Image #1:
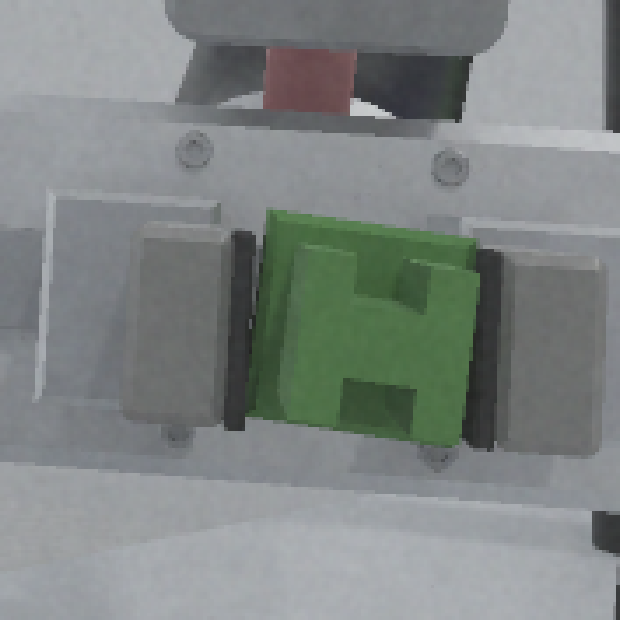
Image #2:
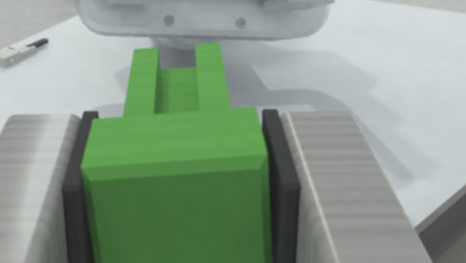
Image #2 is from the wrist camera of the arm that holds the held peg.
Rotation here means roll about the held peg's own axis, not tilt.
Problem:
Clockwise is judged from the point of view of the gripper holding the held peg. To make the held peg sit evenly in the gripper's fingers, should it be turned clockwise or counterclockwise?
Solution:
Clockwise
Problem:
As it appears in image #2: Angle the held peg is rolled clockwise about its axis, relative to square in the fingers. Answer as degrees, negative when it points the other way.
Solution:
-4.2
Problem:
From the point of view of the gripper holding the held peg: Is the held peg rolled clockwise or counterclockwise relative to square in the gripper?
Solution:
Counterclockwise
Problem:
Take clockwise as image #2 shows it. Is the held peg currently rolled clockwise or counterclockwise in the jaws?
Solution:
Counterclockwise
